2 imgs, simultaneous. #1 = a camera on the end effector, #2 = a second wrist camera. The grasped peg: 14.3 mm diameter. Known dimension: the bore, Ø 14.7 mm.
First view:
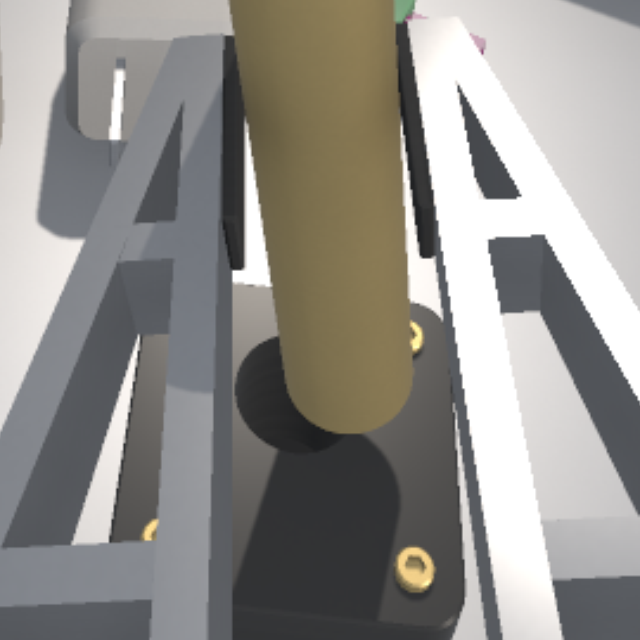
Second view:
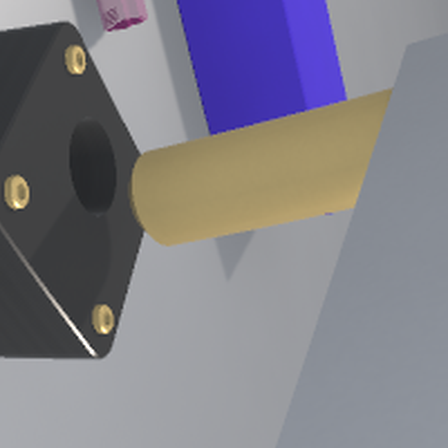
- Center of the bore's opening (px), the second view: [93, 166]
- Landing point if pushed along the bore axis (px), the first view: [342, 418]
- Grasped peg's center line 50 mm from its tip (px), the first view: [318, 71]
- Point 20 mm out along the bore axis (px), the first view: [314, 287]
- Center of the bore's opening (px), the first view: [297, 391]

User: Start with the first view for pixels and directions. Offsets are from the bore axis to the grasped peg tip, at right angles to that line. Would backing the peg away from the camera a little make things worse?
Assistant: No

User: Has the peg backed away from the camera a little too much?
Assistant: No
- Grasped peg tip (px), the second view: [149, 200]
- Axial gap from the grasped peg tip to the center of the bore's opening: 0.8 cm

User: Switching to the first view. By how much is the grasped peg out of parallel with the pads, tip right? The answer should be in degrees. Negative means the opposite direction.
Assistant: 0
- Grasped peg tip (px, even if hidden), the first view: [349, 381]

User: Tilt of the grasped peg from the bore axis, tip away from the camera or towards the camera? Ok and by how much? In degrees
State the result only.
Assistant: Away, 3°
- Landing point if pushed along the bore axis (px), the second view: [103, 204]
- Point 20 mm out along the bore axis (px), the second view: [218, 154]

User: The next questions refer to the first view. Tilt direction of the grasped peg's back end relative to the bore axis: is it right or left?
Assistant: Left

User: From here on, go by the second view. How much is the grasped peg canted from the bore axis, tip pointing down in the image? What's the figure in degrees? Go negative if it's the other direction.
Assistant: 6

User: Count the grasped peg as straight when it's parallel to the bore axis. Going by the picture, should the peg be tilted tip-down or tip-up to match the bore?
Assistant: tip-up
